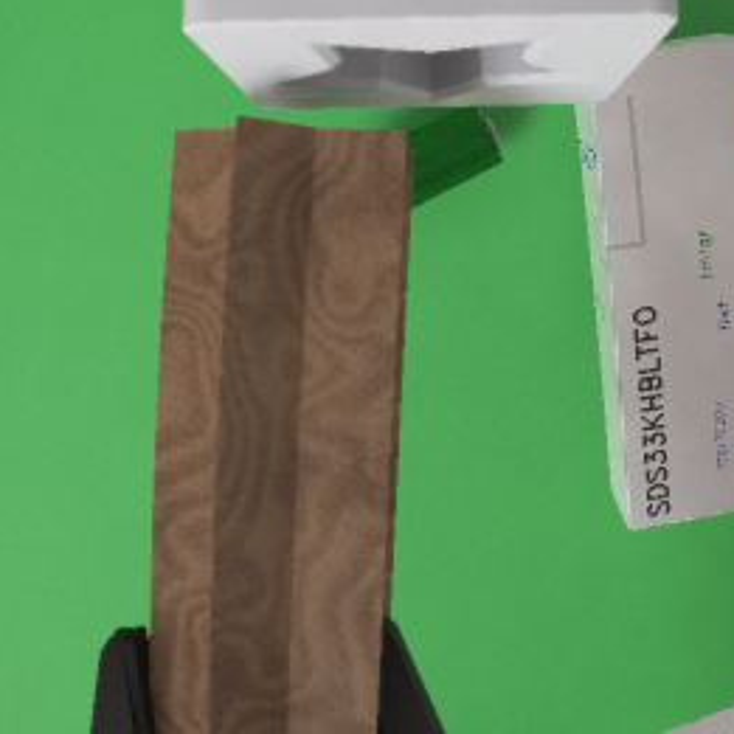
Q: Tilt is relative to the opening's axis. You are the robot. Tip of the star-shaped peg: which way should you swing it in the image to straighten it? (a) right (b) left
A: b

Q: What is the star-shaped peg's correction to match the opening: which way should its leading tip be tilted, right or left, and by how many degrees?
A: Left, 4 degrees

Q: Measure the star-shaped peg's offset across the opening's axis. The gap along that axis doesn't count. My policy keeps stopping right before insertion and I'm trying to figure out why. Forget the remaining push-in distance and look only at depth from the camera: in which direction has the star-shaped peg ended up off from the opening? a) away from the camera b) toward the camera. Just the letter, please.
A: a

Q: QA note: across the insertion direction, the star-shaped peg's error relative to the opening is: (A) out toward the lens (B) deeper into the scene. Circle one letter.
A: B

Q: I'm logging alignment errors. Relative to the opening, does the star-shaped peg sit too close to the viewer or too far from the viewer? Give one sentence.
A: It sits too far from the viewer.

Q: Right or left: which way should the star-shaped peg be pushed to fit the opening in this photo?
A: It should be pushed to the right.

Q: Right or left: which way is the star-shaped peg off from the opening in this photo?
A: It's off to the left.
